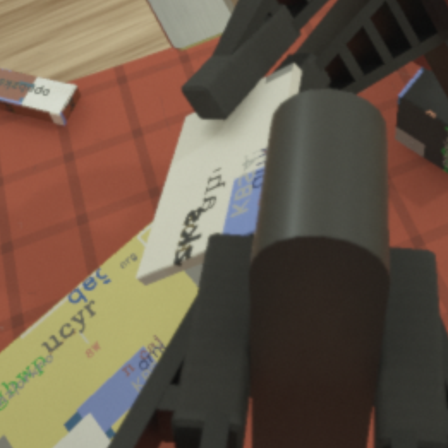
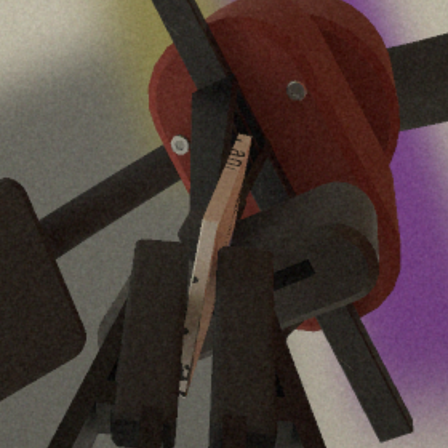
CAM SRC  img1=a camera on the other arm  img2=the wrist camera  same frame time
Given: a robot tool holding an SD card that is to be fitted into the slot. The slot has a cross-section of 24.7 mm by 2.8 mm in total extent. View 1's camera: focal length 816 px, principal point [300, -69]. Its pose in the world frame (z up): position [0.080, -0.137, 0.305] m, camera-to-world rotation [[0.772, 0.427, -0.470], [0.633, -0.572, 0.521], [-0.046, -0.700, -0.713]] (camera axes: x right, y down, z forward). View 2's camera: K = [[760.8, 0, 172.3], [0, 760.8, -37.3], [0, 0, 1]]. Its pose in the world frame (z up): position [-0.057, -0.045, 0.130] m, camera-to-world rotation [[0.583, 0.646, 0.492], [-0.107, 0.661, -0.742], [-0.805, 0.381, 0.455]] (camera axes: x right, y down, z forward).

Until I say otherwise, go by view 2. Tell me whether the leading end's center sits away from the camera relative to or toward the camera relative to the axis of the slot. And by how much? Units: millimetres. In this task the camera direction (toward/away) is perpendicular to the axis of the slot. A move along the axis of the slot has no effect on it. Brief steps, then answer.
View 2: leading end at [232, 203], slot at [245, 293]
View 1: leading end at [202, 258], slot at [308, 245]
Let g be the gap along the axis, d the offset away from view 2's camera, and s the offset to the right in view 2
s ≈ -6.9 mm
In view 2 it looks -12.2 mm out along the axis: 0.48 g + 0.87 d + 0.05 s = -12.2
In view 1 it looks -2.9 mm out along the axis: 0.81 g + 0.43 d - 0.4 s = -2.9
Solving: g = 0.3 mm, d = -13.8 mm
=> Toward, 13.8 mm
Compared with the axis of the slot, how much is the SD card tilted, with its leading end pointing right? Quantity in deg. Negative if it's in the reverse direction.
-1
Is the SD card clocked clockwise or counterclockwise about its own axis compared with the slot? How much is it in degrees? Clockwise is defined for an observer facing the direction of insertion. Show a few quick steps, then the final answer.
Across its leading end, its midline runs from [226, 201] to [238, 205]
Matched to the slot, that would run from [229, 197] to [235, 209]
So it's rolled about 51° counterclockwise
=> Counterclockwise, 51°
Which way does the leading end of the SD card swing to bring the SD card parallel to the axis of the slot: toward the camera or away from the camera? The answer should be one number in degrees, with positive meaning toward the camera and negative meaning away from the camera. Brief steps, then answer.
Leading end at [232, 203]
30 mm back along its center line: [197, 301]
If it were straight, that would be at [193, 293]
The difference has a component of 5.7 px away from the camera
At about 7.34 px/mm, that's 5.7 / 7.34 = 0.8 mm
Its rear end leans asin(0.8 / 30) = 2° that way, so its leading end points toward the camera
=> -2
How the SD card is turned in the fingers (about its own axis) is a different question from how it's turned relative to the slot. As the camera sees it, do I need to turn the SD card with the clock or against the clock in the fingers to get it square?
against
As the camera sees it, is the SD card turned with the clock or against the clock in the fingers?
with
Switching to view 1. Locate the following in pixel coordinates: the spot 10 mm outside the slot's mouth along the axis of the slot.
[313, 185]
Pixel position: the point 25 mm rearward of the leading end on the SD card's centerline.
[234, 124]
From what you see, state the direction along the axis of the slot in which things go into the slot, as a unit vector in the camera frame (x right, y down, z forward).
[-0.07, 0.54, -0.84]
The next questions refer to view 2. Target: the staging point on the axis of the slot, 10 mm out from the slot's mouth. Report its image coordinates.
[235, 325]
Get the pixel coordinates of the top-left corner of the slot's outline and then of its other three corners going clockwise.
[177, 311], [308, 258], [316, 274], [185, 326]
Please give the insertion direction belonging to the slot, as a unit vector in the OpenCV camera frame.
[0.24, -0.08, 0.97]
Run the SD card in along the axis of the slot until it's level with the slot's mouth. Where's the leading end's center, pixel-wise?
[232, 202]
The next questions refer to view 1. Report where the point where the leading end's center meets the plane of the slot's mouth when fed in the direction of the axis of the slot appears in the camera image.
[201, 261]
